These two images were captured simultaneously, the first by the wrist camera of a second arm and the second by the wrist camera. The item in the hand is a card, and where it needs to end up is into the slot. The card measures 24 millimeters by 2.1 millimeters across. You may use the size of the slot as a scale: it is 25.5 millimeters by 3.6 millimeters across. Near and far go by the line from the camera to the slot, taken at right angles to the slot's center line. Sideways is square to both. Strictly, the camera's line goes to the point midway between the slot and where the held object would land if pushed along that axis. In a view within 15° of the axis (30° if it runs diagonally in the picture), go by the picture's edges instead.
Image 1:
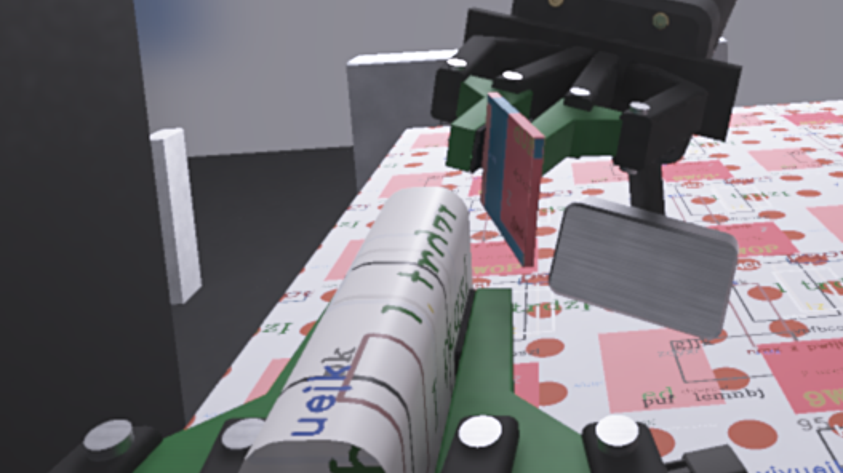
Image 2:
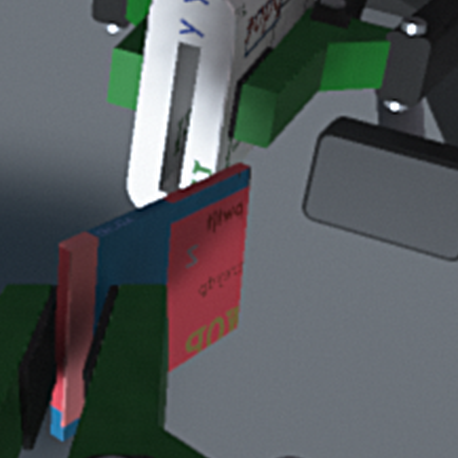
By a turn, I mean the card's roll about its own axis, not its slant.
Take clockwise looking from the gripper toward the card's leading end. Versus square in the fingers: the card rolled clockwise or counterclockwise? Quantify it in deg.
clockwise, 6°
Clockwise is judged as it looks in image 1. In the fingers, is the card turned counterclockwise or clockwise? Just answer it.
counterclockwise
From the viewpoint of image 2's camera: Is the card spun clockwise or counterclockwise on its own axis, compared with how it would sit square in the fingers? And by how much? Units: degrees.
clockwise, 6°
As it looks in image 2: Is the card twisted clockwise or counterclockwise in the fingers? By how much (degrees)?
clockwise, 6°
